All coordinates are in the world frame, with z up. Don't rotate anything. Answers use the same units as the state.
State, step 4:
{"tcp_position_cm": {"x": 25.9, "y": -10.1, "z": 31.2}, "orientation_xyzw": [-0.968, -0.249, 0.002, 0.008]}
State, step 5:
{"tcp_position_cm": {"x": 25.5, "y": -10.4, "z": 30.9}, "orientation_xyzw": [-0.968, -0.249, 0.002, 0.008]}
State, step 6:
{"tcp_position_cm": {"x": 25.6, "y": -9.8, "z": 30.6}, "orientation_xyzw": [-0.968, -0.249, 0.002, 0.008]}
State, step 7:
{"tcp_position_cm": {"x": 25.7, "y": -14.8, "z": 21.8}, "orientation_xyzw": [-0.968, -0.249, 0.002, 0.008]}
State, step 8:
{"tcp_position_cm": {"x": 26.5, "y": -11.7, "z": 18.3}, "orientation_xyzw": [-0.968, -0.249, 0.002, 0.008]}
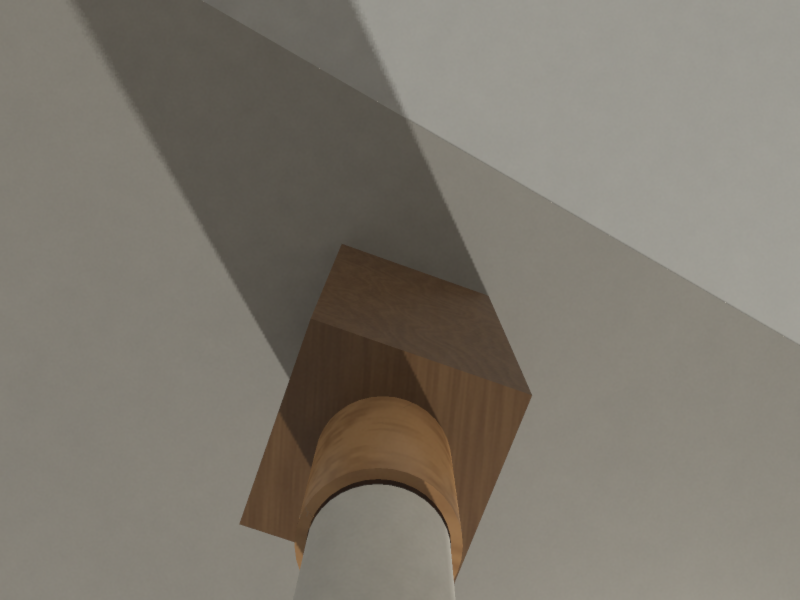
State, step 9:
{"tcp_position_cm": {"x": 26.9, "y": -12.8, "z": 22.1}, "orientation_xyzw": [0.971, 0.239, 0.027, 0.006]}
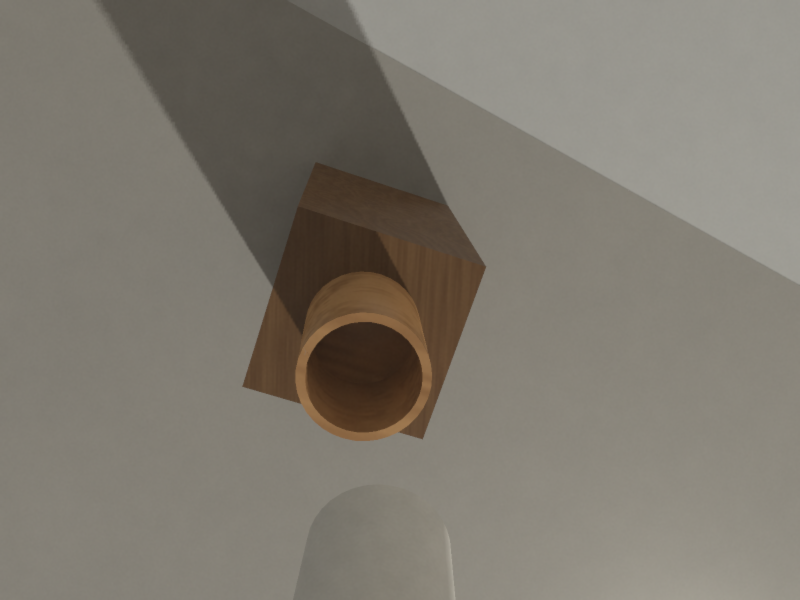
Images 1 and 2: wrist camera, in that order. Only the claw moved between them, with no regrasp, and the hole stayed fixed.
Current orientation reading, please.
[0.971, 0.239, 0.027, 0.006]
